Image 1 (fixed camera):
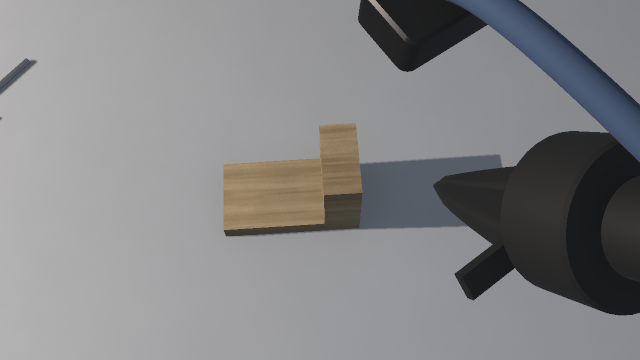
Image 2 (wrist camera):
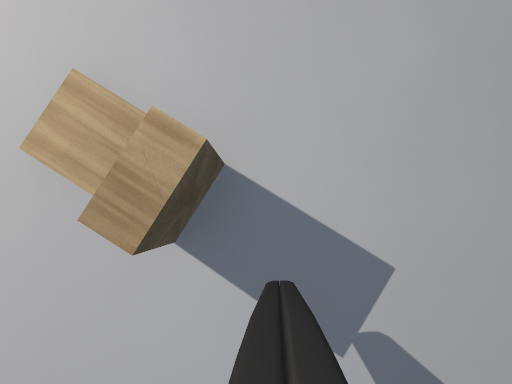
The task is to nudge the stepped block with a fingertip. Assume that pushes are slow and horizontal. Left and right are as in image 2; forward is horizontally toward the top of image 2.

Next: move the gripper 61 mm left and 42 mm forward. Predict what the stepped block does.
It slides, and turns clockwise by about 15° (seen from above).
